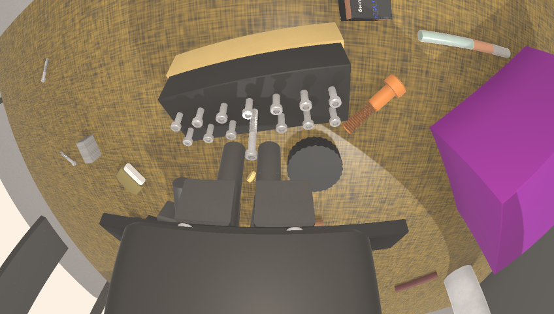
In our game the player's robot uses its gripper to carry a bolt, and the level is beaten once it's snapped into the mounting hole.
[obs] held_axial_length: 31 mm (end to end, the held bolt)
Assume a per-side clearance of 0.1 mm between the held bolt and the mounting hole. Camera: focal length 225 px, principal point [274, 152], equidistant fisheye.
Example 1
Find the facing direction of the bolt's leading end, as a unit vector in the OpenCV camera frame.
[0.00, -0.83, 0.56]
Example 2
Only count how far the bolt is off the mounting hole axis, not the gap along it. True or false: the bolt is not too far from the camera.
True
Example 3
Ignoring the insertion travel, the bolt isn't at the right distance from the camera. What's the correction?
Move it farther from the camera.
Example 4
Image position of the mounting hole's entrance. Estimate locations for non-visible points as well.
[256, 118]
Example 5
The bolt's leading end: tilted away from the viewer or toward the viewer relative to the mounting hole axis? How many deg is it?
0 degrees
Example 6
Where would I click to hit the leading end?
[254, 110]
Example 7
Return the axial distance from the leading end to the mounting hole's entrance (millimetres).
2.3 mm
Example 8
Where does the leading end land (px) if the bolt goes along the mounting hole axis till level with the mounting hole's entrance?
[254, 107]
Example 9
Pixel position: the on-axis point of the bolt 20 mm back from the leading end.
[252, 139]
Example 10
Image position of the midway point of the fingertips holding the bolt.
[251, 149]
